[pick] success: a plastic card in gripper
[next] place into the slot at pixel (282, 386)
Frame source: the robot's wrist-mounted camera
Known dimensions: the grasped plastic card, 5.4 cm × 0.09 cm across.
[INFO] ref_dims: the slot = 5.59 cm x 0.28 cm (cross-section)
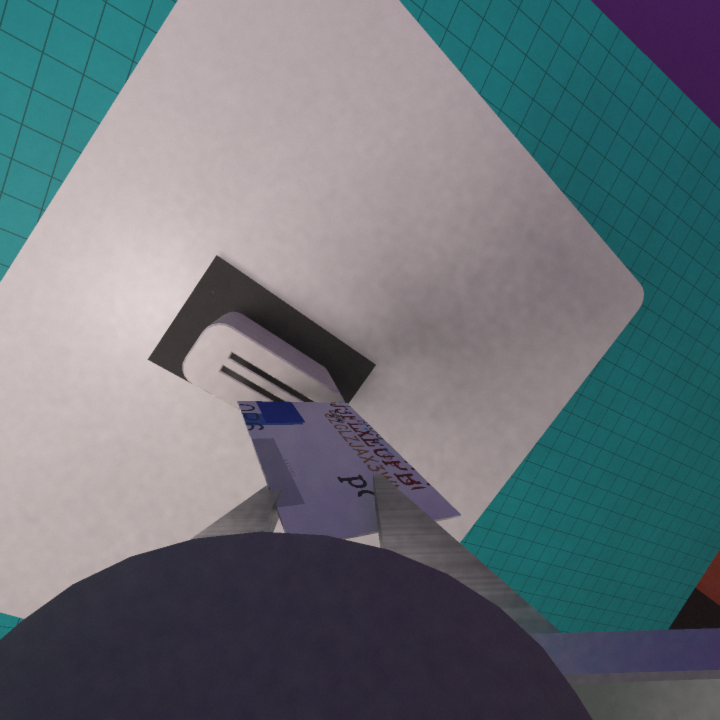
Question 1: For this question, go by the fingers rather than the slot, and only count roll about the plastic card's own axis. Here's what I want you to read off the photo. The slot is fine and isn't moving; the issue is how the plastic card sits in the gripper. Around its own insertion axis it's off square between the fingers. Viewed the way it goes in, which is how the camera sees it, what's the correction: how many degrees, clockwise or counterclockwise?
14 degrees counterclockwise
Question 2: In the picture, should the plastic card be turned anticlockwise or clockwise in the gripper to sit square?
anticlockwise
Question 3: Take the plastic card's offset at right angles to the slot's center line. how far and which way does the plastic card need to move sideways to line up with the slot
5.3 mm left
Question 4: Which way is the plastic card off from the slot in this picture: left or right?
right
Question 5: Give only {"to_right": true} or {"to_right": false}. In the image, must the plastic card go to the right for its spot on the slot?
{"to_right": false}
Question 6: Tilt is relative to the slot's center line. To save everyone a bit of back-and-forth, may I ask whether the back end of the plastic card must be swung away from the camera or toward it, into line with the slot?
Toward
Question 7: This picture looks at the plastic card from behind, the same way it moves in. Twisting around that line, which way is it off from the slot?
Counterclockwise.
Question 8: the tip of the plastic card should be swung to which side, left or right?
right
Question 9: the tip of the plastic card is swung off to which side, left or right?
left
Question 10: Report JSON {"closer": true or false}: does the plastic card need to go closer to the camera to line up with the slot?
{"closer": true}
